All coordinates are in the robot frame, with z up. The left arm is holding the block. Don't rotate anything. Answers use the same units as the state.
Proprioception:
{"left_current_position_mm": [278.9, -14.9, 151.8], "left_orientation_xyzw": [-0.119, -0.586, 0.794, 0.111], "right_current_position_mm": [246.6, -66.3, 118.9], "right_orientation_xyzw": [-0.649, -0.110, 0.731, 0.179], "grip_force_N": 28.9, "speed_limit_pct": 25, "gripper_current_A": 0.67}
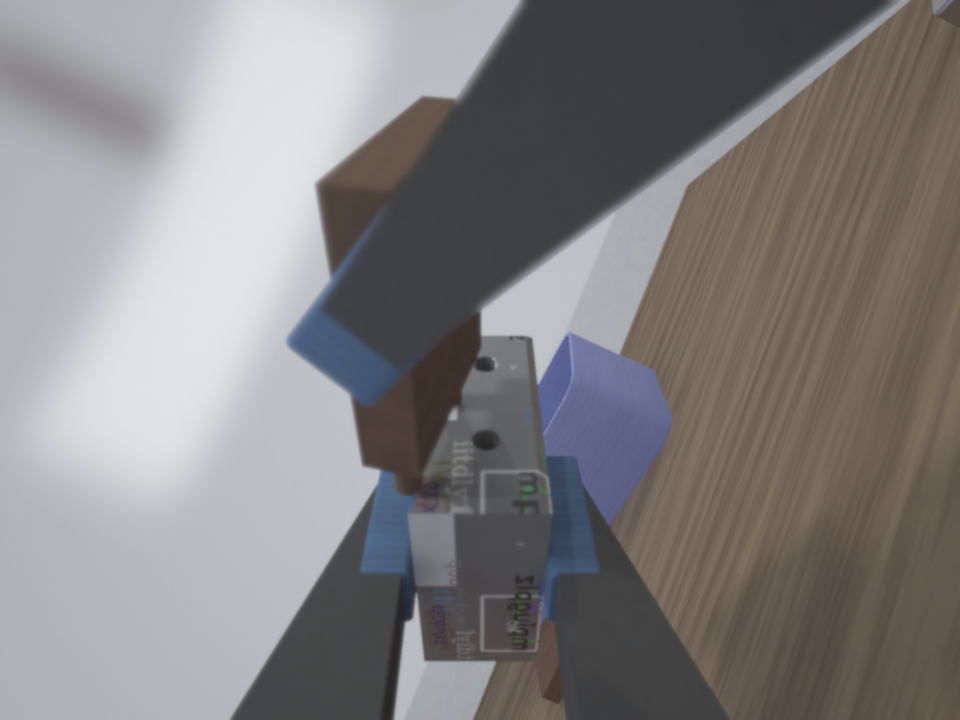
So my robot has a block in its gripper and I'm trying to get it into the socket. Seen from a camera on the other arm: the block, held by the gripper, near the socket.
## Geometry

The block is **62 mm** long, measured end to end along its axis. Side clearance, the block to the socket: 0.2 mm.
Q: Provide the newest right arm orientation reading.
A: [-0.649, -0.110, 0.731, 0.179]

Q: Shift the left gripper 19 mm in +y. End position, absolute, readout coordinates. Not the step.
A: [278.9, 4.1, 151.8]
